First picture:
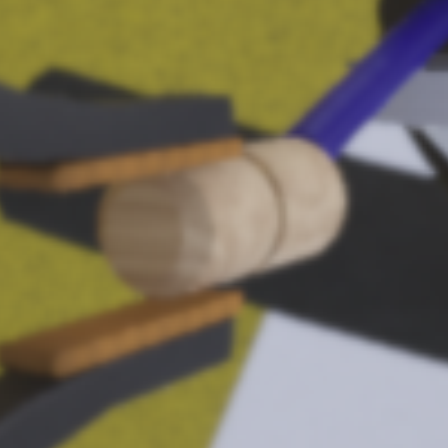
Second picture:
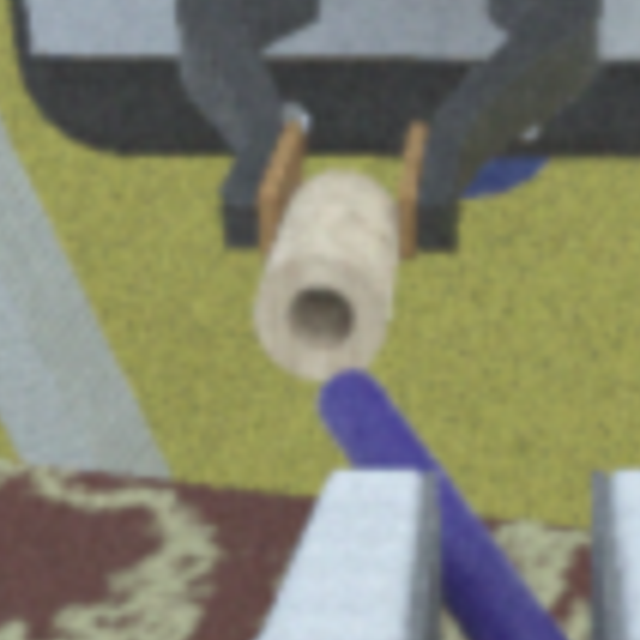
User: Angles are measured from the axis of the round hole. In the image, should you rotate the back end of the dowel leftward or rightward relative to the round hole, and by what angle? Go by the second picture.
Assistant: Leftward, 19°
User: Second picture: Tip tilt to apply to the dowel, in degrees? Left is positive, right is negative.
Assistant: -19°
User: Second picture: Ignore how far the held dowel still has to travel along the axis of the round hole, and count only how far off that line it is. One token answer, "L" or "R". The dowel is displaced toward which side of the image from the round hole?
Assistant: R
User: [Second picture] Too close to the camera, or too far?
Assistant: Too far.
